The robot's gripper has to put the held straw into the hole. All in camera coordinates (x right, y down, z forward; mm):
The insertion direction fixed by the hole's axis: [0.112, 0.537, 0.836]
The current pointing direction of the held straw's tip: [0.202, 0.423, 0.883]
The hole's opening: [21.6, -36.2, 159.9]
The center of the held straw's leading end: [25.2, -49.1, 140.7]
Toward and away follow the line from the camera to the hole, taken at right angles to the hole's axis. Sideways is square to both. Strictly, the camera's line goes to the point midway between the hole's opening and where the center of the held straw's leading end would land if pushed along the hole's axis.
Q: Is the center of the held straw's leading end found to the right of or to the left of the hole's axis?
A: right
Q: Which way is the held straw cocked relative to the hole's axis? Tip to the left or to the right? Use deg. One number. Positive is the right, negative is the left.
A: 5
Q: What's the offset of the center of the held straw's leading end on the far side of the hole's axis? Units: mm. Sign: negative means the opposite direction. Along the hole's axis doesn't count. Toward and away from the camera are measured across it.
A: 1.1
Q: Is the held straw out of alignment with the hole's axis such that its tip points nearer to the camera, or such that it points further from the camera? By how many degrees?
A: further, 7°
